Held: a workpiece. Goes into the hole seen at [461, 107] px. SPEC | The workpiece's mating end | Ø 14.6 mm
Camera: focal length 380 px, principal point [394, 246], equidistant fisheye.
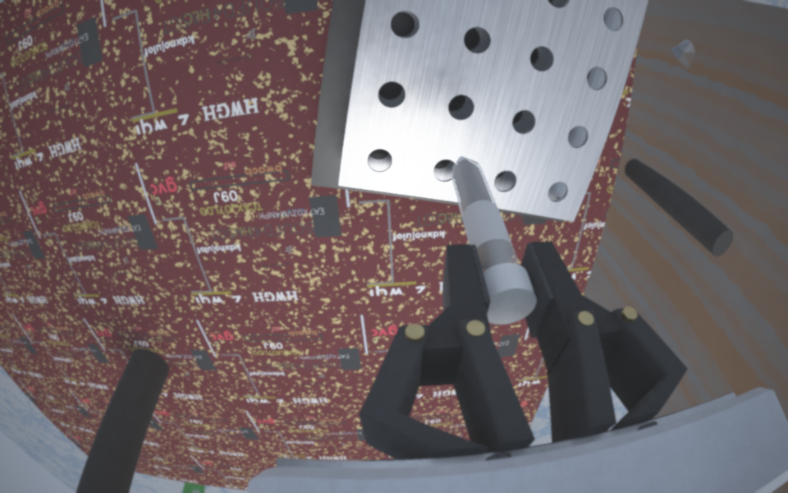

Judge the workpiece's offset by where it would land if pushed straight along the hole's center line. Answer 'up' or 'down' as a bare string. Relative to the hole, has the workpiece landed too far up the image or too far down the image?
down

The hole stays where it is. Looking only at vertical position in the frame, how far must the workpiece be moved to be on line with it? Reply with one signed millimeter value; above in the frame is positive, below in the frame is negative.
+16 mm

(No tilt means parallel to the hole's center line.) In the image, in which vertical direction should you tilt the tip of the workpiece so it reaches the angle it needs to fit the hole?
Down

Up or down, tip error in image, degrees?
Up 9°

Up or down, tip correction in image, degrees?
Down 9°

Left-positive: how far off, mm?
8 mm

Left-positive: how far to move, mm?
-8 mm
